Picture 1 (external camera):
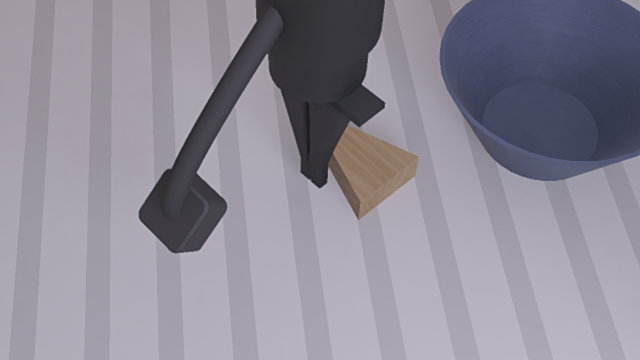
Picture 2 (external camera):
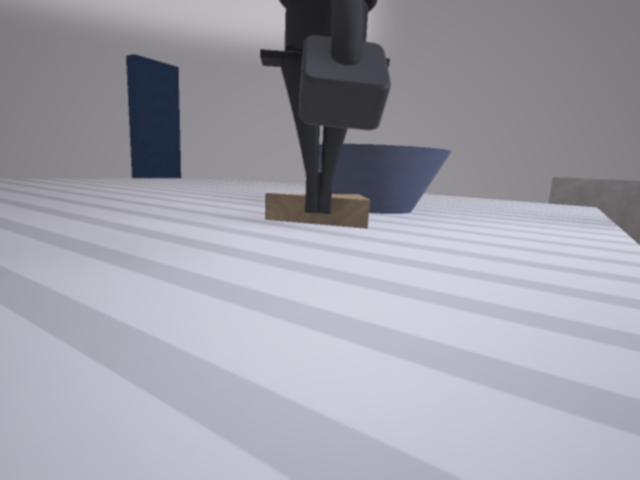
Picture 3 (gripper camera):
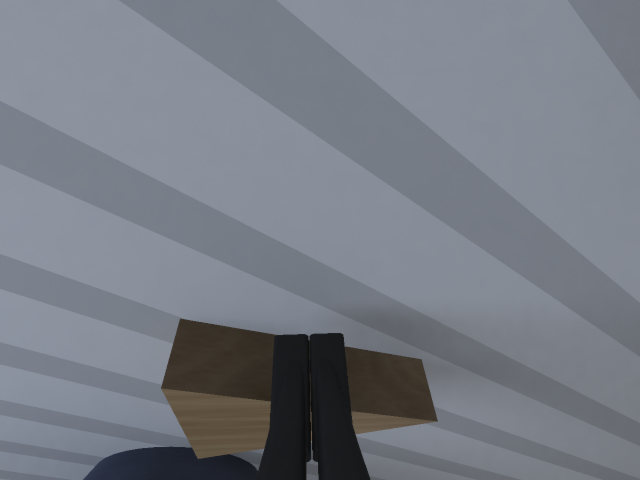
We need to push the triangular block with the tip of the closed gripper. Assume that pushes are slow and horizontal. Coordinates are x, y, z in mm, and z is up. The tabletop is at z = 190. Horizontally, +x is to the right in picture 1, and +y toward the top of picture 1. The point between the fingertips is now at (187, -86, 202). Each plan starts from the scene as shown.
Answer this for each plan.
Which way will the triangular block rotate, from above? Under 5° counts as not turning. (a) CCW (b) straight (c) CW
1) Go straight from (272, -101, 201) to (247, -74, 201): a
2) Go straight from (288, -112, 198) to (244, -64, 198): a
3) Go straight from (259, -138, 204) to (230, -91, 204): b
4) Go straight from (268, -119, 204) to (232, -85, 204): b
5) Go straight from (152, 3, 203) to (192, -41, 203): b
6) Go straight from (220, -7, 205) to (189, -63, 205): a
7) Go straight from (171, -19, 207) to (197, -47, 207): b
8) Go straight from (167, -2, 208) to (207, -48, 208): a
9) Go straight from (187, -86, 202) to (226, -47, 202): c
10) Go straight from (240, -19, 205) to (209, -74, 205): a
